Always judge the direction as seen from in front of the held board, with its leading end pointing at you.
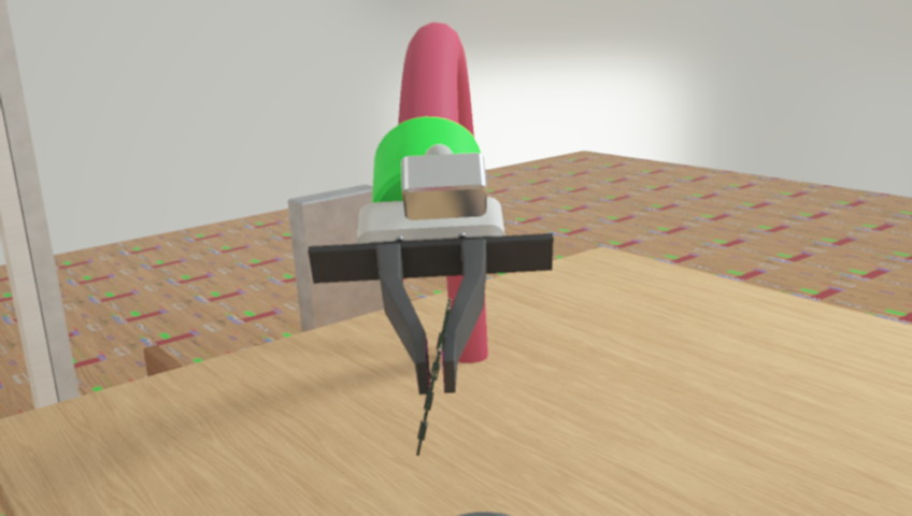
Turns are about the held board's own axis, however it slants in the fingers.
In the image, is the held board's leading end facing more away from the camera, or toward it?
toward
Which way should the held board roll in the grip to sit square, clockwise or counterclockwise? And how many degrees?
counterclockwise, 15 degrees
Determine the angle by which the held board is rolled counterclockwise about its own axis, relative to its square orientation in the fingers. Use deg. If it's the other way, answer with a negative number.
-15
